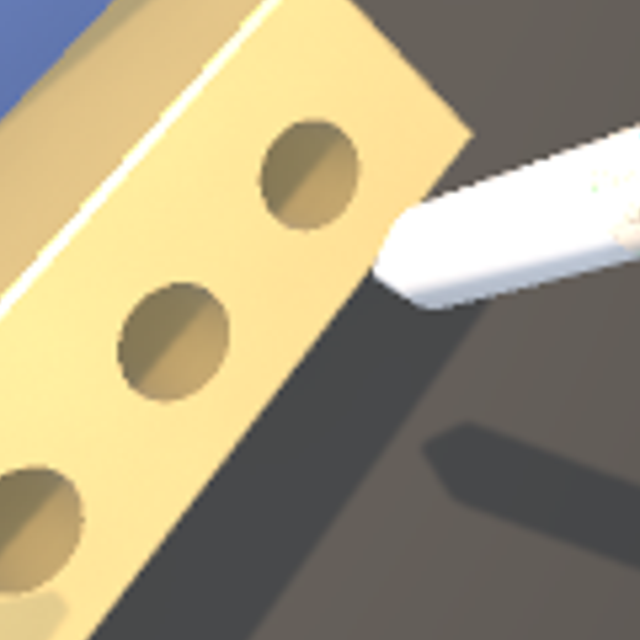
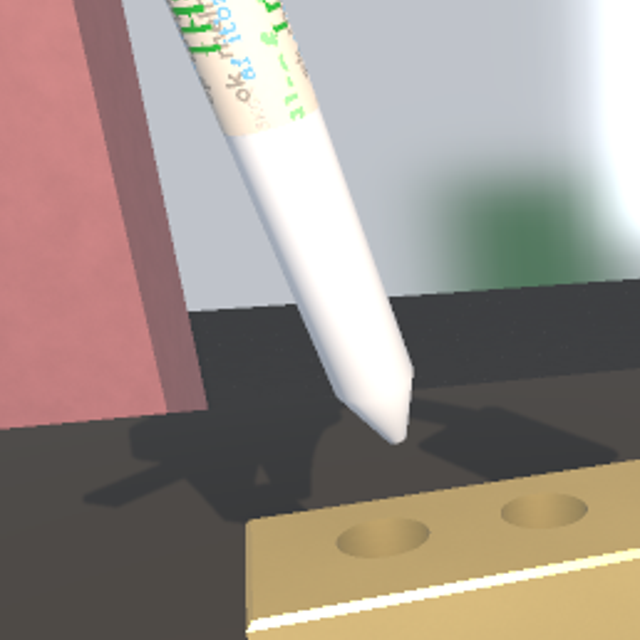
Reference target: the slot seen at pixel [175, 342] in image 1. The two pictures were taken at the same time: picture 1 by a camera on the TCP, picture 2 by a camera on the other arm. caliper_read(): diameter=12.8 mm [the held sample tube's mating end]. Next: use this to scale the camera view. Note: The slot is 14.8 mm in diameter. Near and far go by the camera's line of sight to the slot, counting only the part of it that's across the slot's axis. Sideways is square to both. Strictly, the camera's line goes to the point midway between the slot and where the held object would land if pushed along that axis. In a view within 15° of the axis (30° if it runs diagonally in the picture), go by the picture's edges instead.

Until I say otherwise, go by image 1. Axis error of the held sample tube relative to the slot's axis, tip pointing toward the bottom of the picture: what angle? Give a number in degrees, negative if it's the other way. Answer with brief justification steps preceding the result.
Tip at (385, 270)
30 mm back along its center line: (518, 229)
If it were straight, that would be at (522, 314)
The difference has a component of 77.2 px toward the top of the picture
At about 9.02 px/mm, that's 77.2 / 9.02 = 8.6 mm
Its tail end leans asin(8.6 / 30) = 17° that way, so its tip points toward the bottom of the picture
=> 17
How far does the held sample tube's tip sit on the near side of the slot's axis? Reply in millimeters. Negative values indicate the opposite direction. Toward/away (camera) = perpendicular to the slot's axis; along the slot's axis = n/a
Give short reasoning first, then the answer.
Image 1: tip at (385, 270), slot at (175, 342)
Image 2: tip at (396, 437), slot at (544, 510)
Let g be the gap along the axis, d the offset away from image 1's camera, and s the offset downward in image 1
s ≈ -17.6 mm
In image 1 it looks 19.0 mm out along the axis: 0.45 g + 0.89 d + 0.08 s = 19.0
In image 2 it looks 13.4 mm out along the axis: 0.91 g + 0.34 d + 0.22 s = 13.4
Solving: g = 12.8 mm, d = 16.4 mm
=> -16.4
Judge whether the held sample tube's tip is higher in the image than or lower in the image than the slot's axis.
higher
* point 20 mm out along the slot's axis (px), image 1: (246, 377)
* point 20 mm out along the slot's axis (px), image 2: (537, 396)
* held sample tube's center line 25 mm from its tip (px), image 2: (344, 303)
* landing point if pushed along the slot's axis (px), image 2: (405, 507)
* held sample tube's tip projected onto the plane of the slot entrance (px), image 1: (335, 254)
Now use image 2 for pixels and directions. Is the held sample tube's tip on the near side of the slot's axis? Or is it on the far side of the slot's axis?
far side
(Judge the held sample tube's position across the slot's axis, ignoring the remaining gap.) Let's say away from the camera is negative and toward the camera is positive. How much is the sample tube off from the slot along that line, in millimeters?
-6.2 mm
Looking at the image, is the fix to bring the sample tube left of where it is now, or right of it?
The fix is to bring it right.
